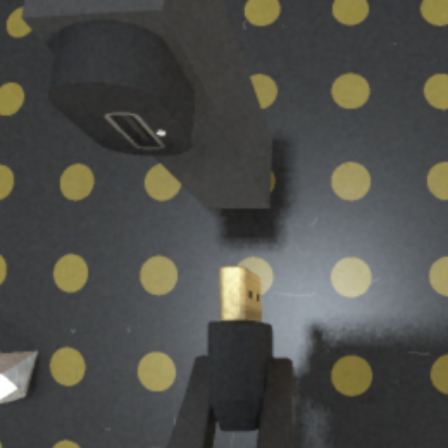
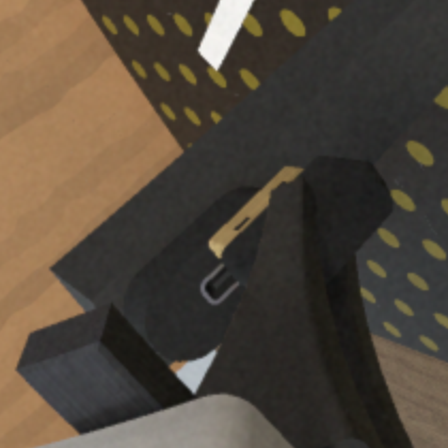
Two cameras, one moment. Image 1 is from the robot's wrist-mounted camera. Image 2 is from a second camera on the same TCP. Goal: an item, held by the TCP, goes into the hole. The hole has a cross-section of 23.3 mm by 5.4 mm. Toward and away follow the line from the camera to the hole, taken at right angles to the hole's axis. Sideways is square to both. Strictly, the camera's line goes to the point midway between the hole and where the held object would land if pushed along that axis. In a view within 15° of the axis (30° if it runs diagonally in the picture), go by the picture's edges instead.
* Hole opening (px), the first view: [136, 132]
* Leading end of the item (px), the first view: [241, 272]
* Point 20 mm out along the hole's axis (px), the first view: [129, 225]
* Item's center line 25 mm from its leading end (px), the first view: [244, 399]
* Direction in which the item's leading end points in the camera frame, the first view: [-0.04, -0.97, 0.22]
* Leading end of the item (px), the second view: [254, 211]
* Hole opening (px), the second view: [243, 260]
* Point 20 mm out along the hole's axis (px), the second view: [292, 281]
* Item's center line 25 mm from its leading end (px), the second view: [330, 231]
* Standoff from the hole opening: 29.3 mm
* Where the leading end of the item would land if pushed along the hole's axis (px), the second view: [184, 187]
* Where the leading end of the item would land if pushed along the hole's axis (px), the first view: [246, 129]

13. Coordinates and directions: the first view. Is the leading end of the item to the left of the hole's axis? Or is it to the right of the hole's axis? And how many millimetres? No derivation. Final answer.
Right, 23.0 mm

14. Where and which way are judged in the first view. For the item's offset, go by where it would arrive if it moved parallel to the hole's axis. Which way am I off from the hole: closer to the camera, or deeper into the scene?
Closer to the camera.

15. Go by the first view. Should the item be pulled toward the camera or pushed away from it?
pushed
